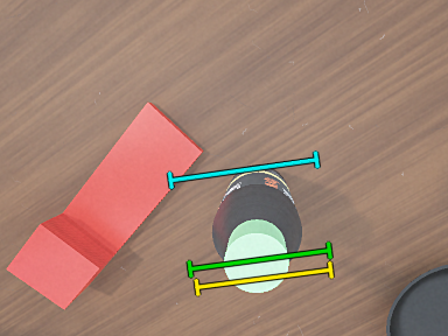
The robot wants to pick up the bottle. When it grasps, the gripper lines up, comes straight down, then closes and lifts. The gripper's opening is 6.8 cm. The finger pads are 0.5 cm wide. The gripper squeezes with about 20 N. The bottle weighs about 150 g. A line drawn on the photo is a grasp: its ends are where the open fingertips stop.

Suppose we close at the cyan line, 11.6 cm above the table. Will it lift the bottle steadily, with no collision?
No.
